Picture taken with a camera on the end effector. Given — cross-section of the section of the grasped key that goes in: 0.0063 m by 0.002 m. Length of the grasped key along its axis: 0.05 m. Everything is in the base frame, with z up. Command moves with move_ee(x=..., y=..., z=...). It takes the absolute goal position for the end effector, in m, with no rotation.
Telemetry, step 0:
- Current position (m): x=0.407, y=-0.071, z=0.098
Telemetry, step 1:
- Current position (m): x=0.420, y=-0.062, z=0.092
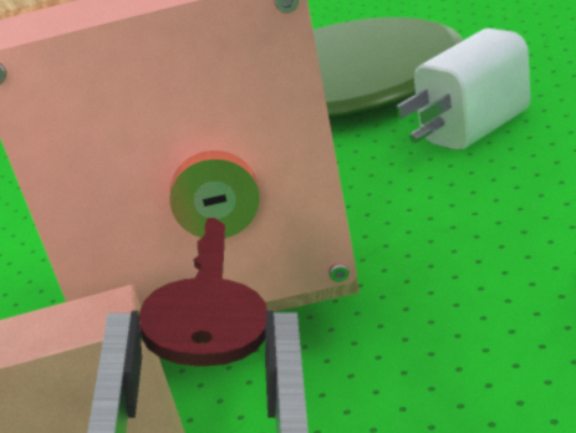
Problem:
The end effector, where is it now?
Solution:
x=0.420, y=-0.062, z=0.092
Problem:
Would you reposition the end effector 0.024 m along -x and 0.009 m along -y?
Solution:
move_ee(x=0.396, y=-0.071, z=0.092)
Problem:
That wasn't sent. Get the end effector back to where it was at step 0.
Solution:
move_ee(x=0.407, y=-0.071, z=0.098)
